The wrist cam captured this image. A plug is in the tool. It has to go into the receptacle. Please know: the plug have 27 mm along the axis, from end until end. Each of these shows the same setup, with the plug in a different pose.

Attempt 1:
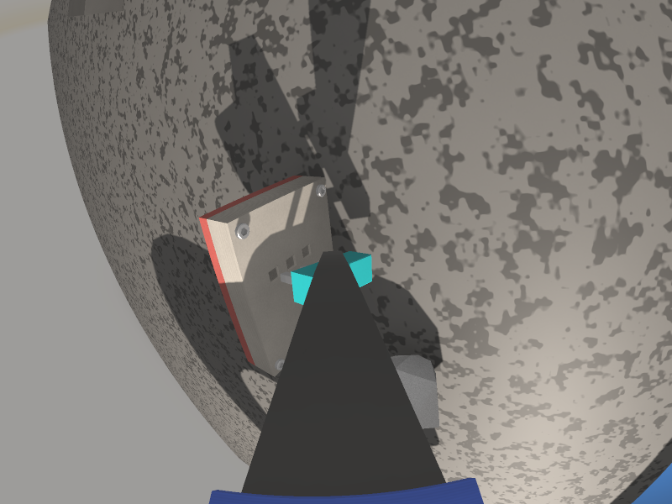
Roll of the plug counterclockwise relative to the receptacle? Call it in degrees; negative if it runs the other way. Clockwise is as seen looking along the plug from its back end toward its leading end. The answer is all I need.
-12.1
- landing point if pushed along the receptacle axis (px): (293, 266)

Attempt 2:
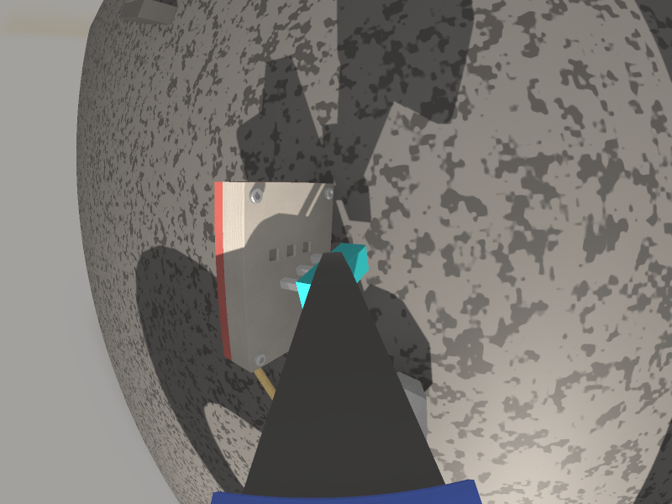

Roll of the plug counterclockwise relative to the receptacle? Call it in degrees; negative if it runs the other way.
+15.8
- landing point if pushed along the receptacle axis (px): (286, 266)

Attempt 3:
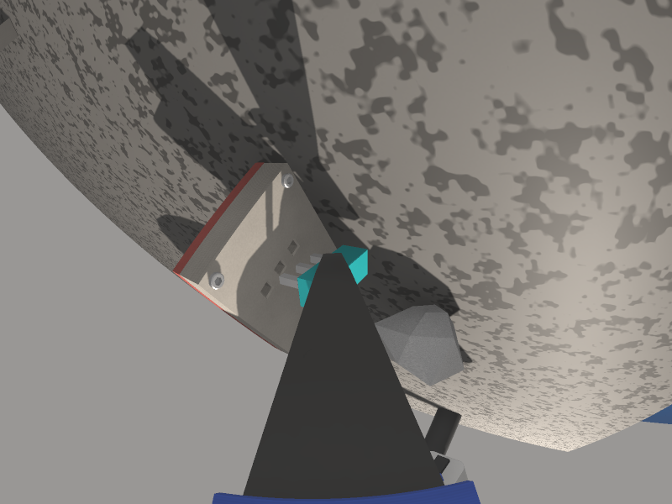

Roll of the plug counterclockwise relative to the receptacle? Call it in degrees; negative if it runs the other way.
-33.3
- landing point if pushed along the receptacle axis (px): (289, 265)

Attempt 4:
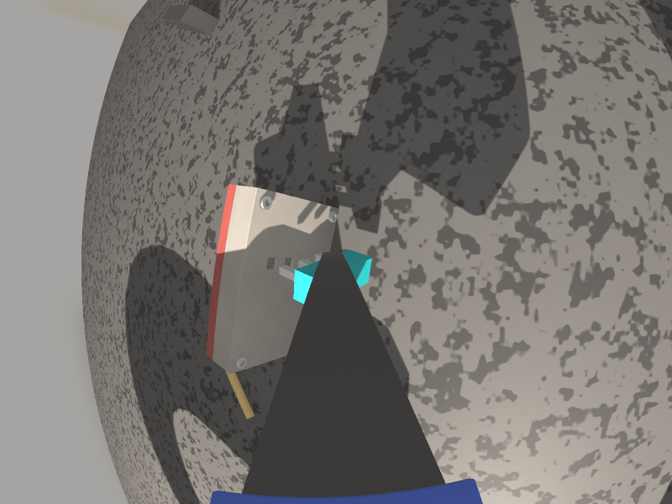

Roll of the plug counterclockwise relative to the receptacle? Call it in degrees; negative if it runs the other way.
+14.9
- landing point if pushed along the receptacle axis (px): (284, 257)

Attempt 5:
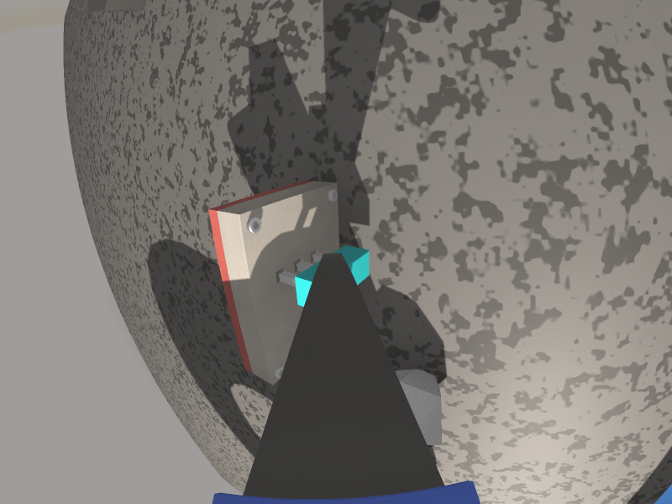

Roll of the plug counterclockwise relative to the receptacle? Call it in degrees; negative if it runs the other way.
0.0
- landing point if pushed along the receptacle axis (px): (298, 265)

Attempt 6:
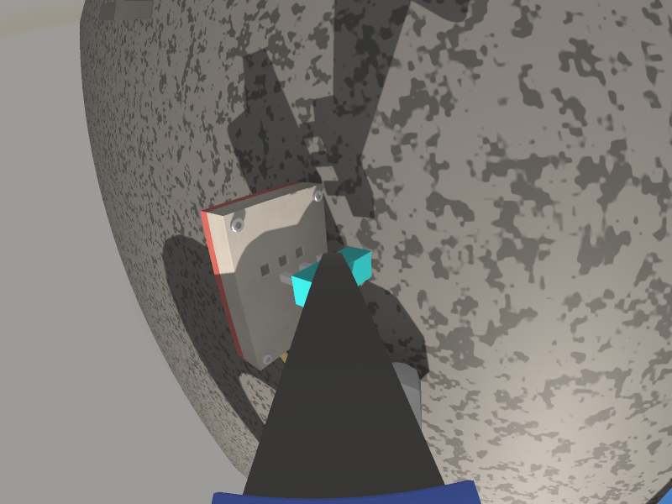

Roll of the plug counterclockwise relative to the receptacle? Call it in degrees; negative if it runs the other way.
-1.4
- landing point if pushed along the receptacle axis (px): (281, 259)

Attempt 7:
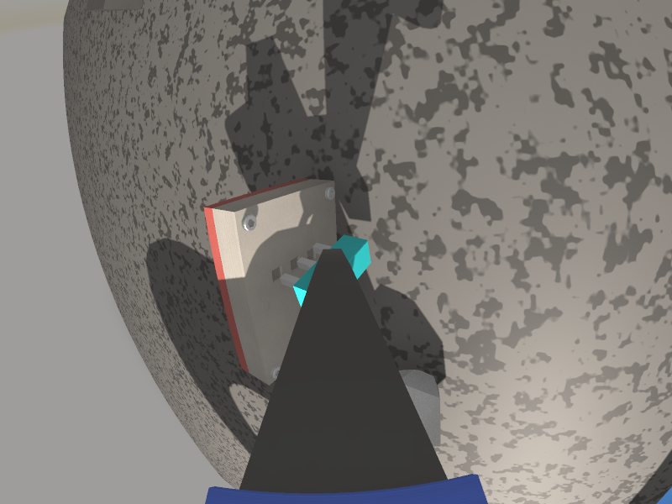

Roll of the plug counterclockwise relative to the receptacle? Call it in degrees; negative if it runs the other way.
+15.8
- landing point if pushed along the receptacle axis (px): (299, 262)

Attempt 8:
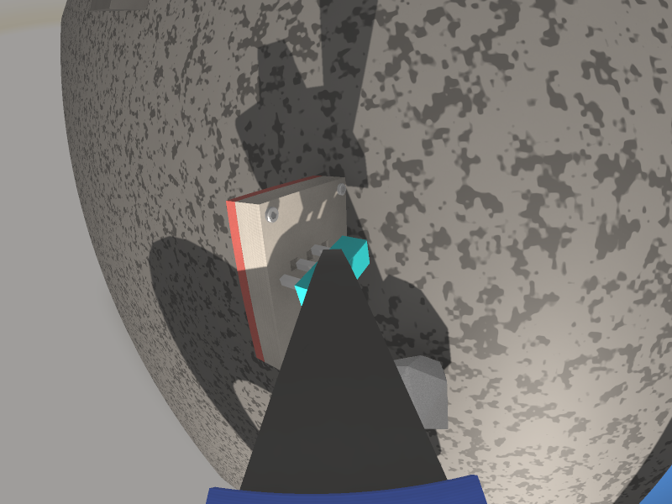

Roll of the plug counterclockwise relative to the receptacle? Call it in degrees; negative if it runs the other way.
+13.8
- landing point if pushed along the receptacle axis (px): (298, 263)
